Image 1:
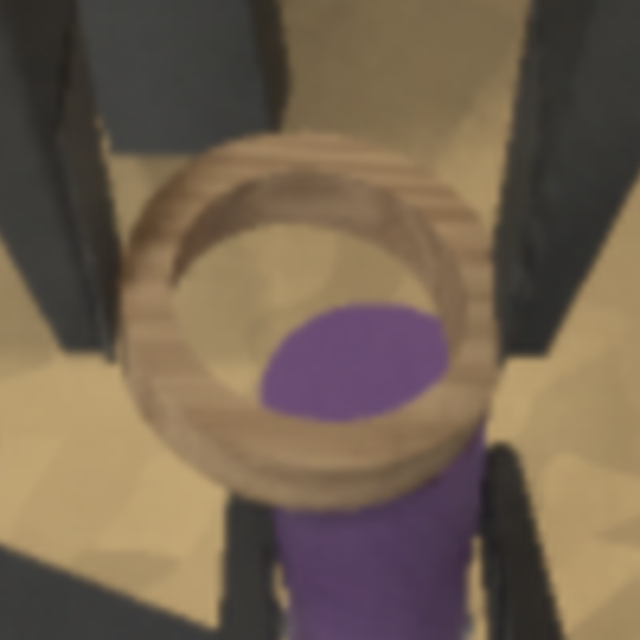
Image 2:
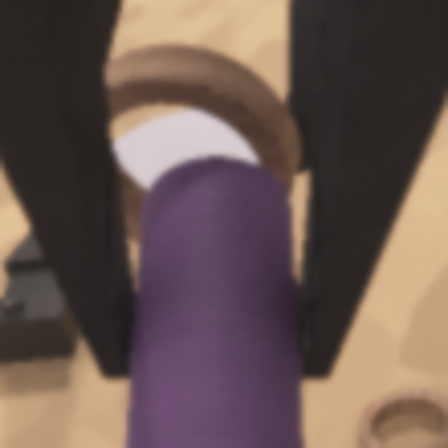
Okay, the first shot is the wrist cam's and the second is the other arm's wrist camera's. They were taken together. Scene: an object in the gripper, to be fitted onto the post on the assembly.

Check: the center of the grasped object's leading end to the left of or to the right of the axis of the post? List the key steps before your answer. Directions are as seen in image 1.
Leading end at (307, 341), post at (373, 397)
Gap along the axis ≈ 9.9 mm
Pushed straight on, it lands at (311, 396)
Its miss has a component of 61.6 px to the left
Scale that way ≈ 10.04 px/mm
Offset = 61.6 / 10.04 = 6.1 mm
Answer: left
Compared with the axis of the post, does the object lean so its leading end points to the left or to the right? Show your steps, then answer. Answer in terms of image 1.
Leading end at (307, 341)
10 mm back along its center line: (323, 280)
If it were straight, that would be at (302, 279)
The difference has a component of 21.3 px to the right
At about 11.26 px/mm, that's 21.3 / 11.26 = 1.9 mm
Its tail end leans asin(1.9 / 10) = 11° that way, so its leading end points to the left
Answer: left
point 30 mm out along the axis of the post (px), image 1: (370, 210)
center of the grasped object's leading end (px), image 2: (179, 177)
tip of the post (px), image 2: (217, 217)
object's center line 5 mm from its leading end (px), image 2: (185, 156)
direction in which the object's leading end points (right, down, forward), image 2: [-0.19, 0.83, -0.53]
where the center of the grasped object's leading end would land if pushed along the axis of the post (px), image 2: (177, 221)
